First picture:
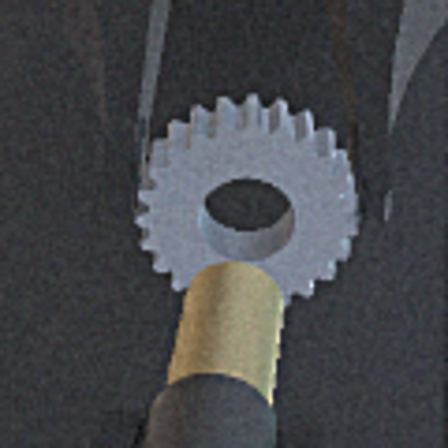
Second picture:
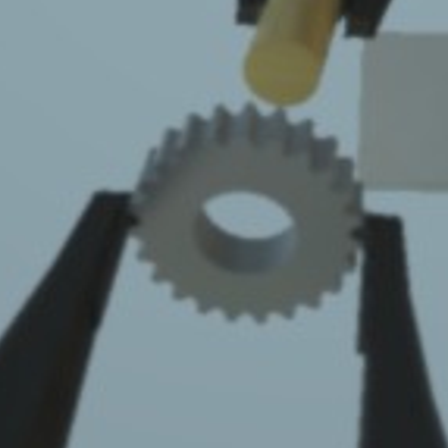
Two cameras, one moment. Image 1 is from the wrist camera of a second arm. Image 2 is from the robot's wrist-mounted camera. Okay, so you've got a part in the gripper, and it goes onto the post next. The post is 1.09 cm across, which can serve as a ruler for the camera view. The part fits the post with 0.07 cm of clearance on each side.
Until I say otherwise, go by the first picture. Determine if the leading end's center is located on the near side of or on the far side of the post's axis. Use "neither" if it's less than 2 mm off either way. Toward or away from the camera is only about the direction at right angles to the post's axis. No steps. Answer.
Far side

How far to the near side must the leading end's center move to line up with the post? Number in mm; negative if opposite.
3.7

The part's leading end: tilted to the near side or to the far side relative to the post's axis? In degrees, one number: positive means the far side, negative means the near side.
0

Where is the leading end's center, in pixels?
(246, 220)

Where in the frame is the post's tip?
(234, 303)

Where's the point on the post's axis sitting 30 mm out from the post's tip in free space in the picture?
(255, 178)

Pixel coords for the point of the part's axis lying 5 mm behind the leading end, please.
(247, 201)

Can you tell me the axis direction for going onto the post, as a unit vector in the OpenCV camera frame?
[-0.07, 0.33, -0.94]

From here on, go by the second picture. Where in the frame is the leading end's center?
(251, 198)

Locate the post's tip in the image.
(281, 73)

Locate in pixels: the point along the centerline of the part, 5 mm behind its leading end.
(246, 222)

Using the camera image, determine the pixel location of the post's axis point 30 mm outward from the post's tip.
(238, 195)

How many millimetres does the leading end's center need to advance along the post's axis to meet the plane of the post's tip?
25.4 mm

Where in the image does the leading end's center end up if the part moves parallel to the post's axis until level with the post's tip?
(285, 95)

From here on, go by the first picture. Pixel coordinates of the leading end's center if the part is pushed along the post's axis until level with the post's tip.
(228, 329)
